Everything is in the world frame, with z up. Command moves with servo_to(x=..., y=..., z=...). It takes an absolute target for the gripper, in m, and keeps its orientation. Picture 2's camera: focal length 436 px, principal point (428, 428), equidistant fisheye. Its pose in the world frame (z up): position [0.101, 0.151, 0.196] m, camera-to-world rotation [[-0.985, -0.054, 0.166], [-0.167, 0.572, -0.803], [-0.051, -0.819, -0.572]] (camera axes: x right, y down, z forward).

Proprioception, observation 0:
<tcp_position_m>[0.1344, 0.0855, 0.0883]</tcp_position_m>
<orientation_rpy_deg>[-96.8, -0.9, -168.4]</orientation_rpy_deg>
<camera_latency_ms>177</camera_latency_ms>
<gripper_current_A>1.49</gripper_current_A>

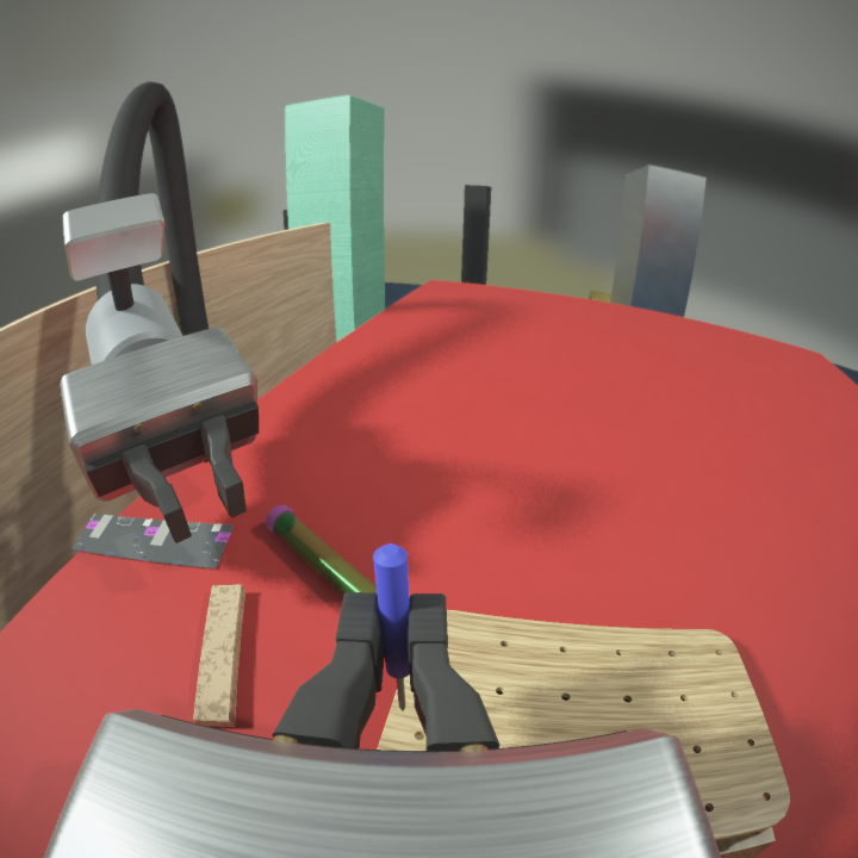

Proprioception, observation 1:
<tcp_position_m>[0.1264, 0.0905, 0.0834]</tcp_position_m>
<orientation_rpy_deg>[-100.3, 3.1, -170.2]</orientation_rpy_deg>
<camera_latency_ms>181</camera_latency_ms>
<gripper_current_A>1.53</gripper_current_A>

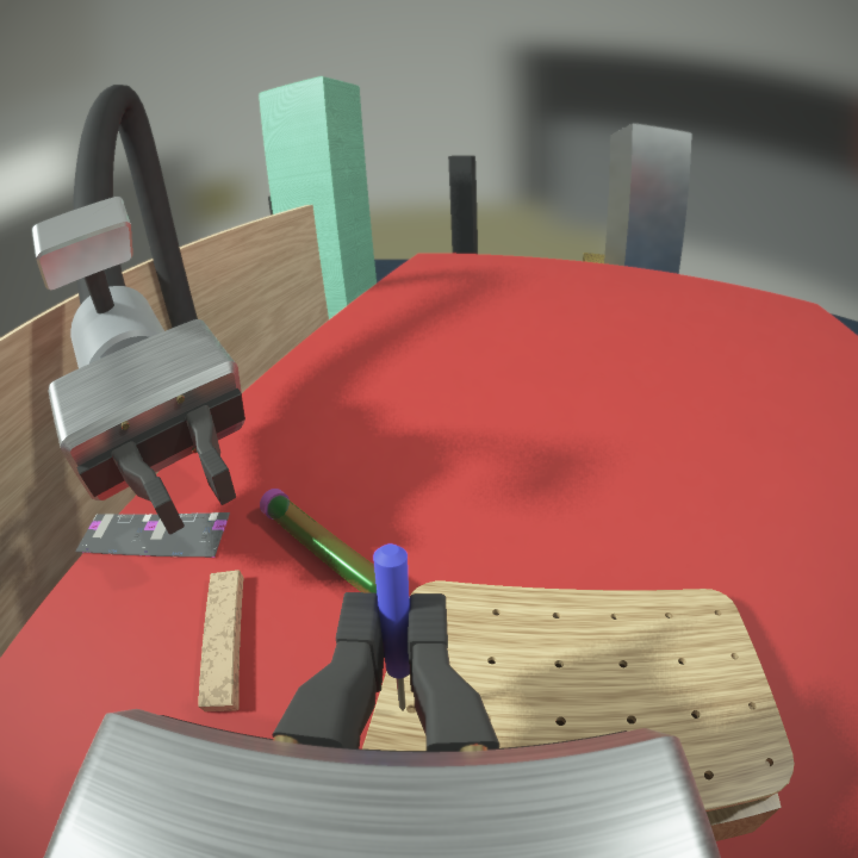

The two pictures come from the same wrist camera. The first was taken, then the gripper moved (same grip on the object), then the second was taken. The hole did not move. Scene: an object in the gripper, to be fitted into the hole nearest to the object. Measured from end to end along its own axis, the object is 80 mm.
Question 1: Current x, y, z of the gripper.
[0.1264, 0.0905, 0.0834]
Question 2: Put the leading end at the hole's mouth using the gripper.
servo_to(x=0.1239, y=0.0881, z=0.0803)
